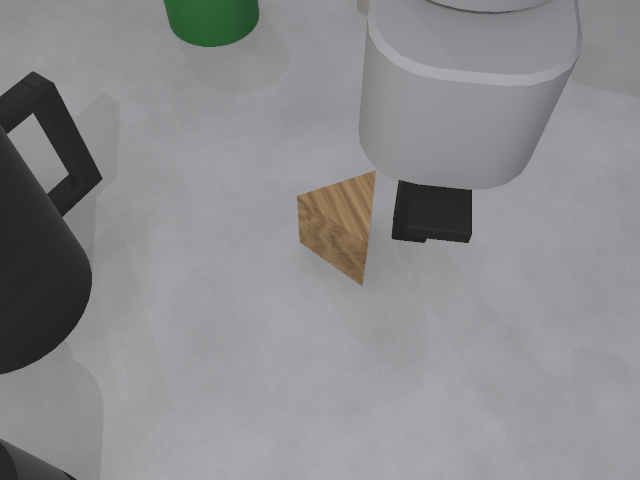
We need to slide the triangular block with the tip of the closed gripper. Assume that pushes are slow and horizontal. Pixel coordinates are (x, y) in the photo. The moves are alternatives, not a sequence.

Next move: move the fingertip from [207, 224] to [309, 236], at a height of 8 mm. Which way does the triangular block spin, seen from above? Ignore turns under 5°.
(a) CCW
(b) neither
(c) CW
b

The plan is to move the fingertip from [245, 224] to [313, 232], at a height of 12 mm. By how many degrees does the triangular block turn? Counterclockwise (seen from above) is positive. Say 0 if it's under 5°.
0
